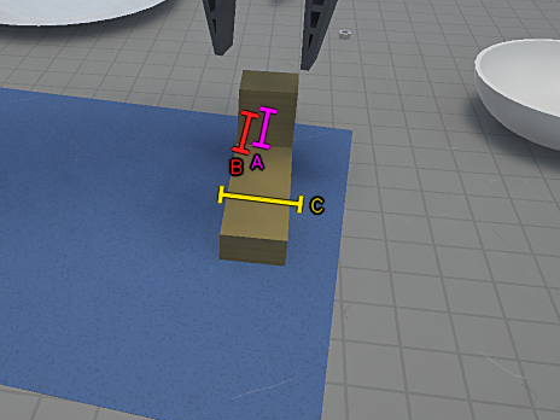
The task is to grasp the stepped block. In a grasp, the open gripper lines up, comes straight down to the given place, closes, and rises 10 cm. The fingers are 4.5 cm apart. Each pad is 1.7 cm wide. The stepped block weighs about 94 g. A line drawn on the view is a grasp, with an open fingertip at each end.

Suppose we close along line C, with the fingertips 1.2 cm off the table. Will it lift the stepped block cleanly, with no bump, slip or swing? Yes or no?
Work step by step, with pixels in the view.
Open fingertips: [220, 194] and [300, 204]
Way in: clear.
The fingers overlap it by 0.5 cm from their tips.
Width at the pads: 3.5 cm
Once gripped, the pads press on it head-on.
Weight: about 94 g
Center of mass: [262, 159], 3.3 cm horizontally from the middle of where it's gripped
The pads can hold that.
Answer: Yes
